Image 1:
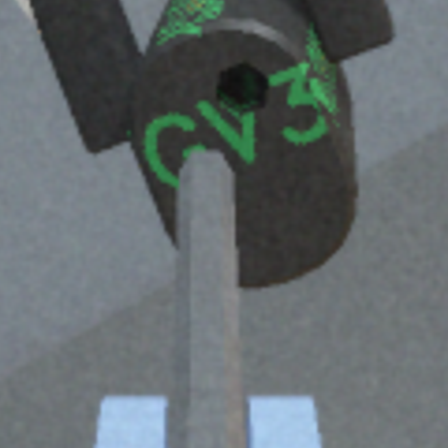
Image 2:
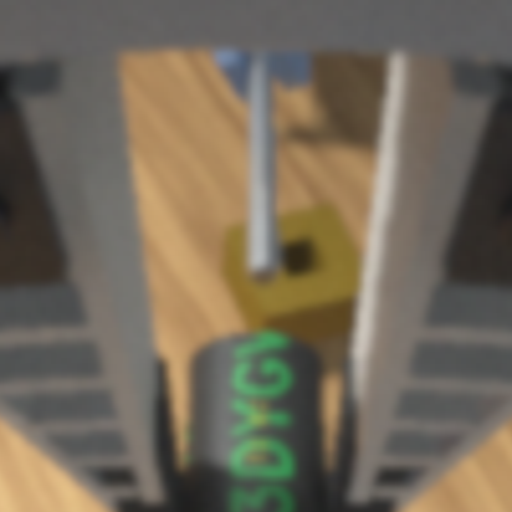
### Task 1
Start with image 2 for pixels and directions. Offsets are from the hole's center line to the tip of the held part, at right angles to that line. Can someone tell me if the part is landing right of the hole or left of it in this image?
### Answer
It's landing right of it.
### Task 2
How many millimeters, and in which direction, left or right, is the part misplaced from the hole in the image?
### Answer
3.2 mm, right
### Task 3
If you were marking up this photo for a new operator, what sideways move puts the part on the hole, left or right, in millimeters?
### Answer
Left, 3.2 mm
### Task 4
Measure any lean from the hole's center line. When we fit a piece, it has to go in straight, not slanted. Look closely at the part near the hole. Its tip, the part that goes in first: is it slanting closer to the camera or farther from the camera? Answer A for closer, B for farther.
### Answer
A
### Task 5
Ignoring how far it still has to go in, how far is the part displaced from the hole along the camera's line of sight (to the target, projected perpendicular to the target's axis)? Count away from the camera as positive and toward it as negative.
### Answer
+2.1 mm
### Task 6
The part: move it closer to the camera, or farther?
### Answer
Closer
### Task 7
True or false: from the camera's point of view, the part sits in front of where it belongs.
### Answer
False
